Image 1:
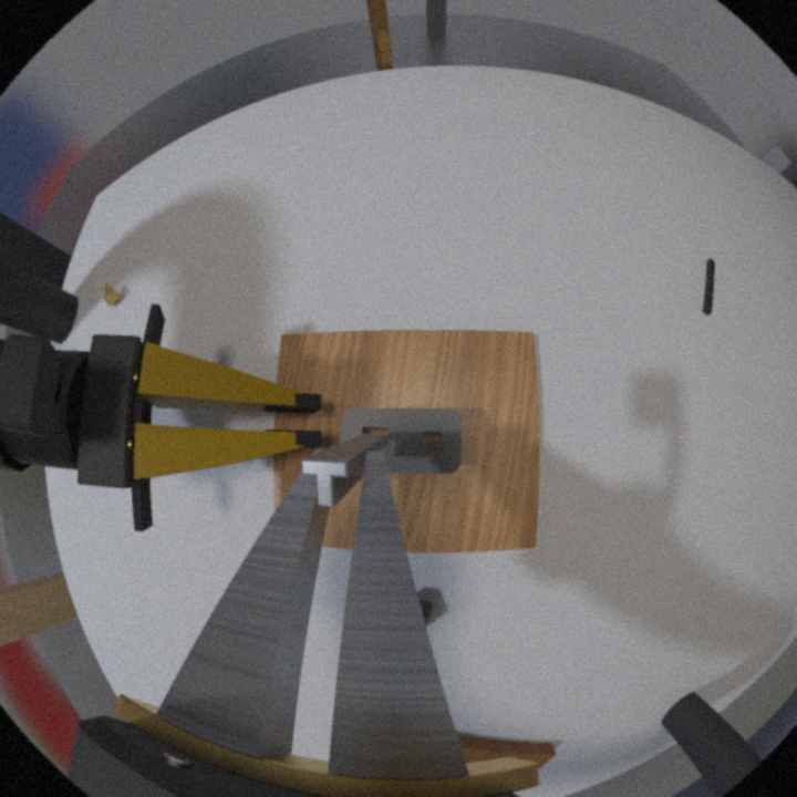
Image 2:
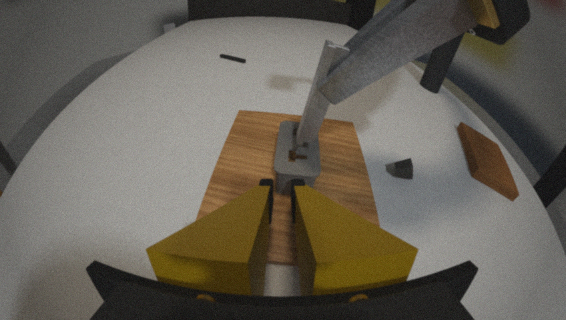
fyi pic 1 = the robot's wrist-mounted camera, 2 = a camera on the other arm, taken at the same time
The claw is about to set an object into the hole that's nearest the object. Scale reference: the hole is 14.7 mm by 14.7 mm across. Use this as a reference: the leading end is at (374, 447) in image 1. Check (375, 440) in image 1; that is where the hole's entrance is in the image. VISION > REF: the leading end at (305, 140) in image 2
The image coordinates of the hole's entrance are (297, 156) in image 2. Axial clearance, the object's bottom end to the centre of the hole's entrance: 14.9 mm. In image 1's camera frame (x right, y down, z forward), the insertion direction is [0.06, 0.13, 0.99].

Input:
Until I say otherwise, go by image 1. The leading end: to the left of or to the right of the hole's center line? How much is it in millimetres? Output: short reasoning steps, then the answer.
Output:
Leading end at (374, 447), hole at (375, 440)
Gap along the axis ≈ 14.9 mm
Pushed straight in, it lands at (379, 446)
Its miss has a component of 4.1 px to the right
Scale that way ≈ 1.78 px/mm
Offset = 4.1 / 1.78 = 2.3 mm
Answer: 2.3 mm right

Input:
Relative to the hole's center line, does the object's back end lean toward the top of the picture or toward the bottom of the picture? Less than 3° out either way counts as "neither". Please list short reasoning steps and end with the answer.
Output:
Leading end at (374, 447)
50 mm back along its center line: (348, 466)
If it were straight, that would be at (353, 449)
The difference has a component of 17.4 px toward the bottom of the picture
At about 2.82 px/mm, that's 17.4 / 2.82 = 6.2 mm
Its back end leans asin(6.2 / 50) = 7° that way, so its leading end points toward the top of the picture
Answer: Down

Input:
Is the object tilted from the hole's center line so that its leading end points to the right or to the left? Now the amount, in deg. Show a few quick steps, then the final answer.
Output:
Leading end at (374, 447)
50 mm back along its center line: (348, 466)
If it were straight, that would be at (353, 449)
The difference has a component of 5.0 px to the left
At about 2.75 px/mm, that's 5.0 / 2.75 = 1.8 mm
Its back end leans asin(1.8 / 50) = 2° that way, so its leading end points to the right
Answer: 2° right

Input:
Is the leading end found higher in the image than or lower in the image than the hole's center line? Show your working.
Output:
Leading end at (374, 447), hole at (375, 440)
Gap along the axis ≈ 14.9 mm
Pushed straight in, it lands at (379, 446)
Its miss has a component of 6.7 px toward the bottom of the picture
Scale that way ≈ 1.8 px/mm
Offset = 6.7 / 1.8 = 3.7 mm
Answer: Lower

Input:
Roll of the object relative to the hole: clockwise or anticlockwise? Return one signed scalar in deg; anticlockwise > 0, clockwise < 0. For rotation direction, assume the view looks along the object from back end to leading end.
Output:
0
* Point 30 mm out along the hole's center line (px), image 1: (365, 439)
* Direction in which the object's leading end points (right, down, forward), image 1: [0.09, 0.01, 1.00]
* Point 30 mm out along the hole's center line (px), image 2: (302, 125)
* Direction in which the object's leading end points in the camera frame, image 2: [-0.19, 0.65, 0.73]
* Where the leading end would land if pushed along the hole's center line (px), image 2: (302, 154)
